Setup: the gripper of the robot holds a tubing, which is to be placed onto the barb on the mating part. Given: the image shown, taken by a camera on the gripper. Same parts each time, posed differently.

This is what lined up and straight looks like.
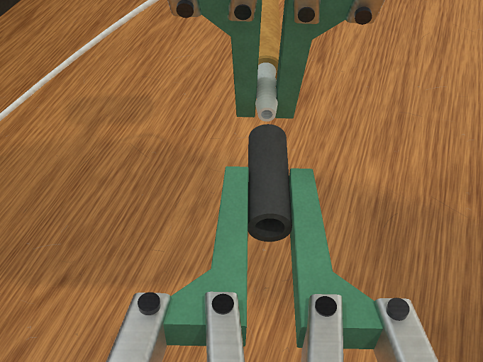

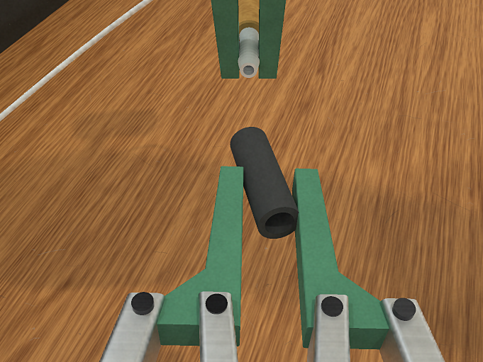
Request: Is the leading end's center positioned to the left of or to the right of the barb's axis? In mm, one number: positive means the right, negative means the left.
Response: 0
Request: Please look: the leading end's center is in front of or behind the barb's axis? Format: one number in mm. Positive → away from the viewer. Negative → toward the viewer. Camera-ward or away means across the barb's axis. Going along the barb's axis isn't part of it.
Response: 9
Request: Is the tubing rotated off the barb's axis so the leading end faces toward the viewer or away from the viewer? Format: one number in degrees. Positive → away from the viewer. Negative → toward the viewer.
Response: 0
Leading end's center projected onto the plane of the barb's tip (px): x=248, y=94
